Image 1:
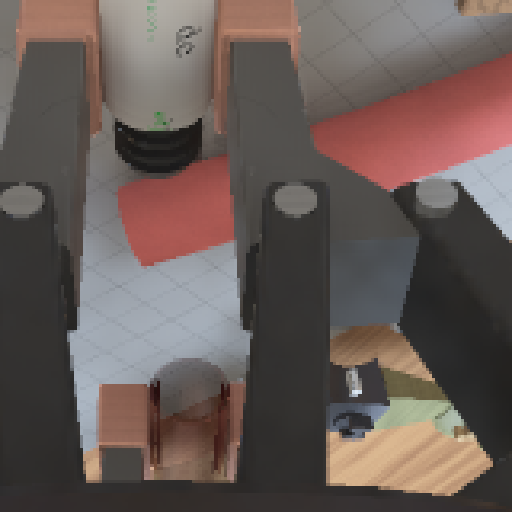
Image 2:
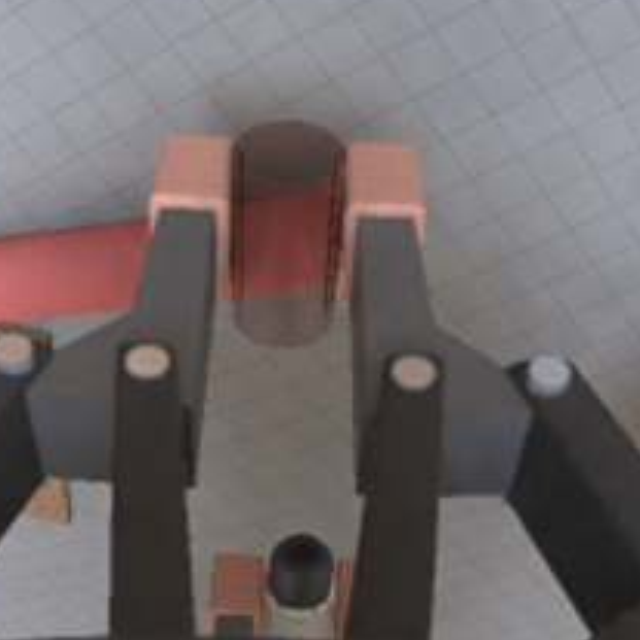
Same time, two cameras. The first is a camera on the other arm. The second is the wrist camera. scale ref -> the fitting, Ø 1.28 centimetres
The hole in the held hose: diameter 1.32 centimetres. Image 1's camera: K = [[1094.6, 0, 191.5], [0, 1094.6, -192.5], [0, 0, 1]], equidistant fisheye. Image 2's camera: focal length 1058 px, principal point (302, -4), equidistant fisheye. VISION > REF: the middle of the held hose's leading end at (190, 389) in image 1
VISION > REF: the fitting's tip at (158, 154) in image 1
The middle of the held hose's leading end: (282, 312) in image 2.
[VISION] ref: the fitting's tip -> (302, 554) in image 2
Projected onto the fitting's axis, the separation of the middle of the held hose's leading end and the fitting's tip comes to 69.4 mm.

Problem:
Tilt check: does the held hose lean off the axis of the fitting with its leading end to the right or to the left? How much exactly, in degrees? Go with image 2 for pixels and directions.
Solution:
0 degrees
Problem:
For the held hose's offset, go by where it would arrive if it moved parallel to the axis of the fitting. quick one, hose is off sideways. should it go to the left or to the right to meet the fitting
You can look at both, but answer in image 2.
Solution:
to the right
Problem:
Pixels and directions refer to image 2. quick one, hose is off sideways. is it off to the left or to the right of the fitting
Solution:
to the left
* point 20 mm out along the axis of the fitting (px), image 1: (158, 237)
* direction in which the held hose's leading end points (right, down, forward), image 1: [0.02, -0.88, -0.48]
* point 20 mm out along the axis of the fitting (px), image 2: (306, 498)
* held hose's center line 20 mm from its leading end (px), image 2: (286, 212)
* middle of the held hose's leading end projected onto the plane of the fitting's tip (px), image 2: (273, 552)
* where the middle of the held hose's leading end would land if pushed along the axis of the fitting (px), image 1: (196, 153)
